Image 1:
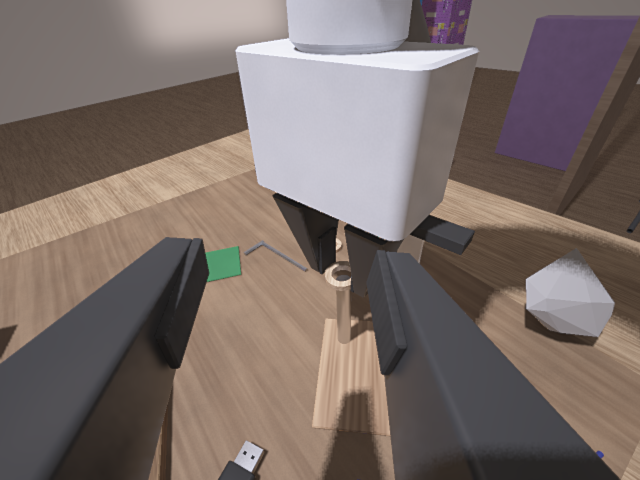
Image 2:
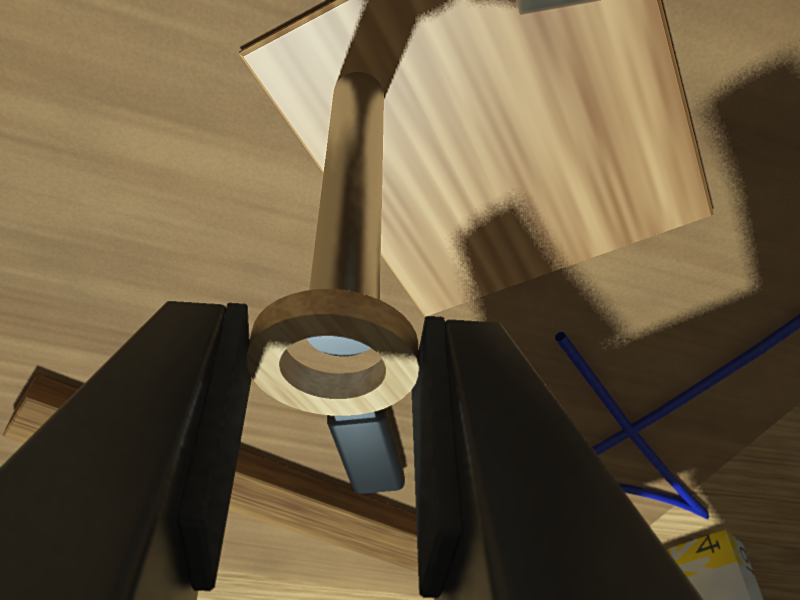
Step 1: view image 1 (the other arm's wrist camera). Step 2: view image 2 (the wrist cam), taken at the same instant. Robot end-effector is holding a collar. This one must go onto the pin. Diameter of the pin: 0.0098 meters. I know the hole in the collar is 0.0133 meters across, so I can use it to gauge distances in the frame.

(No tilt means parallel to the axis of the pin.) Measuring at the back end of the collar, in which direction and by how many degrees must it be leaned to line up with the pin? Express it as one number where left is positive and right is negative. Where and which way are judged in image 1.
-3°
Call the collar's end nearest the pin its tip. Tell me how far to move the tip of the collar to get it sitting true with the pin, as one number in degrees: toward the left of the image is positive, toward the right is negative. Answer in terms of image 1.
3°
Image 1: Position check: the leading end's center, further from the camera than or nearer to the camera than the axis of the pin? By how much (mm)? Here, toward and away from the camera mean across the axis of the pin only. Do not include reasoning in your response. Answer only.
0 mm
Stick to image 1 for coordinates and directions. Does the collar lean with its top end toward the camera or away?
toward
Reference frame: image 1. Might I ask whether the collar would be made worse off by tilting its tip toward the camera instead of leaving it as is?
No
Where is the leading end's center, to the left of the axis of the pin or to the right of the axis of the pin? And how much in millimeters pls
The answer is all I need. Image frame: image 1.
1 mm left
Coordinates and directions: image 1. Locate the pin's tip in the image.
(343, 280)
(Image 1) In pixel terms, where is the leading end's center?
(342, 277)
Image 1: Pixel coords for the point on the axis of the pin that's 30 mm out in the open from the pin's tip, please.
(343, 243)
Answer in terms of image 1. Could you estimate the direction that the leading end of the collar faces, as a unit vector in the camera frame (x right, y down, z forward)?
[0.11, 0.75, 0.65]
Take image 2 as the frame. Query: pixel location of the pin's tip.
(341, 332)
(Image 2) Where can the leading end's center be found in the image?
(335, 343)
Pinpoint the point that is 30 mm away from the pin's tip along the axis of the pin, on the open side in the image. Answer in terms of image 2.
(326, 553)
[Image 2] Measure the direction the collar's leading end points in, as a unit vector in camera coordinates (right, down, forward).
[0.02, -0.75, 0.66]
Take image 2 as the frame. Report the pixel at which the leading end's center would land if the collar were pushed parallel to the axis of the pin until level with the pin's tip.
(336, 331)
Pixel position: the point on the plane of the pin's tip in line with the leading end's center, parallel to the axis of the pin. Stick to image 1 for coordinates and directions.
(342, 279)
